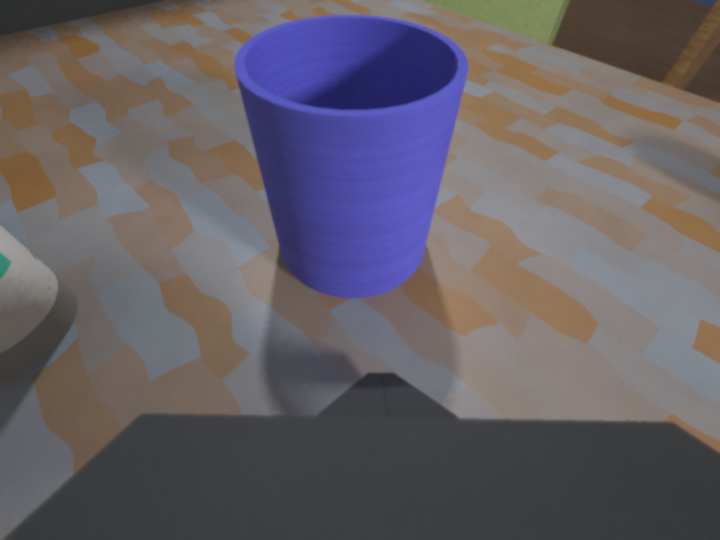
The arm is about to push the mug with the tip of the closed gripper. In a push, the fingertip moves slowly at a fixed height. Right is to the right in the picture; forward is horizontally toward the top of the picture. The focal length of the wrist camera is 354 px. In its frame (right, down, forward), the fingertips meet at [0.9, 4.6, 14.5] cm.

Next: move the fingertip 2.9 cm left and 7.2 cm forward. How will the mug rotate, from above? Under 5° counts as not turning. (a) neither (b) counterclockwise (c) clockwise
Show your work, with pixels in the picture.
The push goes from [380, 383] to [322, 248].
In the picture, it goes mostly up.
The center of mass is at [353, 172]. Projected to the push's height, it's at [353, 219].
The push's line passes left of the center of mass.
Pushing up, left of the center of mass, turns it clockwise.
Answer: c

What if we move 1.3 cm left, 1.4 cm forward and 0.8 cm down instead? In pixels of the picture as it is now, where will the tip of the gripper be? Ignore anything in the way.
[350, 359]

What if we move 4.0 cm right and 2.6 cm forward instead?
[467, 327]

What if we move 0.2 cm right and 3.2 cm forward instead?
[381, 315]
